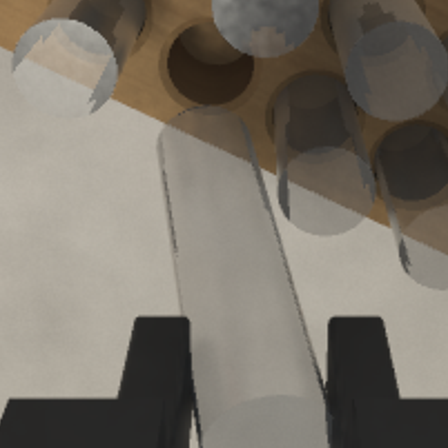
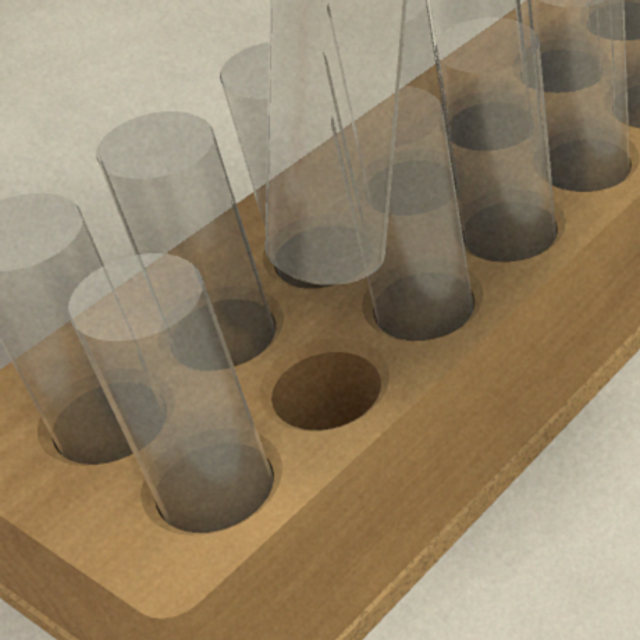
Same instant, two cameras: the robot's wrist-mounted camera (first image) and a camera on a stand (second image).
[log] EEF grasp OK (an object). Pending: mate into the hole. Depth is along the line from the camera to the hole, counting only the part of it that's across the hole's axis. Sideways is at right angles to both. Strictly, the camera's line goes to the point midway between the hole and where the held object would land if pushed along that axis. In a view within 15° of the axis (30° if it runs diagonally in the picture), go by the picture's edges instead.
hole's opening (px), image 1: [210, 66]
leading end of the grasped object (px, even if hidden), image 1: [203, 144]
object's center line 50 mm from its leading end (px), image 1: [239, 307]
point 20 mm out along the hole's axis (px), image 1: [205, 94]
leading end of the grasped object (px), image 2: [325, 254]
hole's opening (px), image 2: [324, 383]
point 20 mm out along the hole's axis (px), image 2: [301, 304]
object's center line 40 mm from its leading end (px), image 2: [337, 31]
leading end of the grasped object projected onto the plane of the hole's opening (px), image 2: [359, 386]
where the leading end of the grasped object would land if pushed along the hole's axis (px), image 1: [210, 94]

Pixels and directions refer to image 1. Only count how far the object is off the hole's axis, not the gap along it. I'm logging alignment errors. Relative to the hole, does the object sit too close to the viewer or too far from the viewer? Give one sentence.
It sits too far from the viewer.

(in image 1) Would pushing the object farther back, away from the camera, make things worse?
Yes

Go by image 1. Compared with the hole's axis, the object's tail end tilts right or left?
right

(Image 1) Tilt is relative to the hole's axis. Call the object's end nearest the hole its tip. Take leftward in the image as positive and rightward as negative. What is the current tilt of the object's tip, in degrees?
11°

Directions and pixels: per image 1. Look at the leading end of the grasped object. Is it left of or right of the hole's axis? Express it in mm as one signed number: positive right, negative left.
1.1

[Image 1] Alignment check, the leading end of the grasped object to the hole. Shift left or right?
left

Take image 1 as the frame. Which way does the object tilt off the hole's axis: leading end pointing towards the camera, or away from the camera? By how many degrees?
towards, 10 degrees

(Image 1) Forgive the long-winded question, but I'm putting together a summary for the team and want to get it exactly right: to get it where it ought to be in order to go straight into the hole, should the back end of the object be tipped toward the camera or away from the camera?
Toward

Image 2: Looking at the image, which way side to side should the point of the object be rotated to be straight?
Right

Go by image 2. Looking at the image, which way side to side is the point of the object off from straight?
Left

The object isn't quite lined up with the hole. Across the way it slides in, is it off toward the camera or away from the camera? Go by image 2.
toward

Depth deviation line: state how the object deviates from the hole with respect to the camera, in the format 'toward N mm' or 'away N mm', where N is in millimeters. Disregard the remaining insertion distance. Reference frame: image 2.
toward 3.1 mm
